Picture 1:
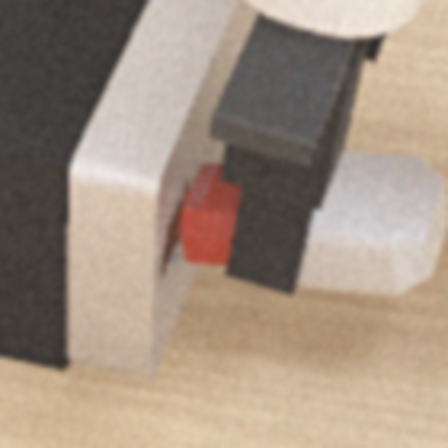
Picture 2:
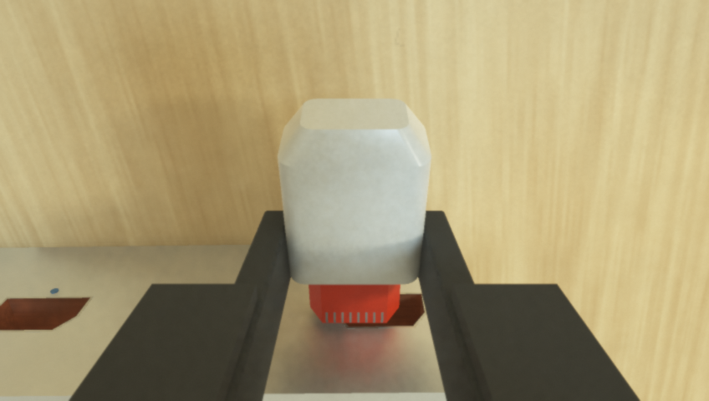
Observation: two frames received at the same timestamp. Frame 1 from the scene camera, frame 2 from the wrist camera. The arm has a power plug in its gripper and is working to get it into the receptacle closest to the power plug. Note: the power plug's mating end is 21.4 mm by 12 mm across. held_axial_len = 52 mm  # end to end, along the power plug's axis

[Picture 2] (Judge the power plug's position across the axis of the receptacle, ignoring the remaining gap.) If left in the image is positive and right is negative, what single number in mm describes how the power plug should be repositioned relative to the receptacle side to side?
-6 mm
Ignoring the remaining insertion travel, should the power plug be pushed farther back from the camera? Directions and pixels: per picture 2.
Yes.
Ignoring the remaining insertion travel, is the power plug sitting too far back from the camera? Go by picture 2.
No.
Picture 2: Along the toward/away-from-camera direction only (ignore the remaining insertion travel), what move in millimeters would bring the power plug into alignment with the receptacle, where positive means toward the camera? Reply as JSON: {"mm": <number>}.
{"mm": -1}
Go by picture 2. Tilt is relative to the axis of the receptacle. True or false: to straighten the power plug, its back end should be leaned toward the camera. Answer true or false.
false
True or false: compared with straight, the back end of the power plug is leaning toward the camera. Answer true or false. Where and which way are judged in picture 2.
true
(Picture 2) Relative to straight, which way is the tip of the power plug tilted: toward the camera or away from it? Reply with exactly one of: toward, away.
away
